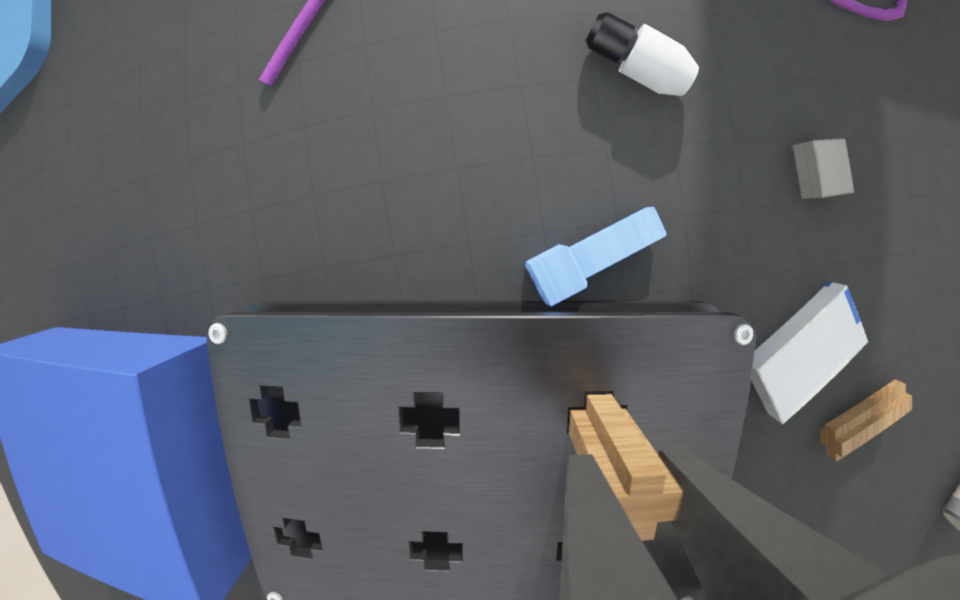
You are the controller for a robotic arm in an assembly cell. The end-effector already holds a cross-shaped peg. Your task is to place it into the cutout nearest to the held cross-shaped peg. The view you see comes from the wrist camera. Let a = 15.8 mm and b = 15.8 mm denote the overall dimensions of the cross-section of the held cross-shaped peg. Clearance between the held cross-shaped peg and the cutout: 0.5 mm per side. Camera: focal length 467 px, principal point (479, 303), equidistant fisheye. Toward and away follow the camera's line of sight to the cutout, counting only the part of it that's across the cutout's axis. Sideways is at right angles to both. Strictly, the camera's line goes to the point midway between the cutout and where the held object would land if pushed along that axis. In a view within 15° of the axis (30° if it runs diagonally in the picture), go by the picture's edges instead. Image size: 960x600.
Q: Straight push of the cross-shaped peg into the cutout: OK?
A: Yes. It's lined up and straight, so push it straight in.
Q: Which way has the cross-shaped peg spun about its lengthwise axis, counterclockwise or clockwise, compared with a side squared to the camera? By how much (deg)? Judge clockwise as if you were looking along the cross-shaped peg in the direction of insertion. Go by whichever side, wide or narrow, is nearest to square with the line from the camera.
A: clockwise, 30°
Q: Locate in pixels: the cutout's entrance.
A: (597, 419)
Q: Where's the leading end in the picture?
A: (597, 421)
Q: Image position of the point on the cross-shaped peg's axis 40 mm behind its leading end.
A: (637, 496)
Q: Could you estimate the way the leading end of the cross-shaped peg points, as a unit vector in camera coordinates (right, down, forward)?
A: [0.02, -0.16, 0.99]
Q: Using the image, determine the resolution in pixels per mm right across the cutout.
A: 3.6
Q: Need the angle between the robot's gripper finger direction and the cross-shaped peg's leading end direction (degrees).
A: 0°
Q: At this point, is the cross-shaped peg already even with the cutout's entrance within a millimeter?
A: yes
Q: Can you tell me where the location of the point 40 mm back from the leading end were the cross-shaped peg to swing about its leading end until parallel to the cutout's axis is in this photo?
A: (637, 496)
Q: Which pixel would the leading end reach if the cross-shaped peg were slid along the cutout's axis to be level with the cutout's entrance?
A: (597, 420)
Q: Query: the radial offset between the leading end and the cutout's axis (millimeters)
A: 0.3 mm
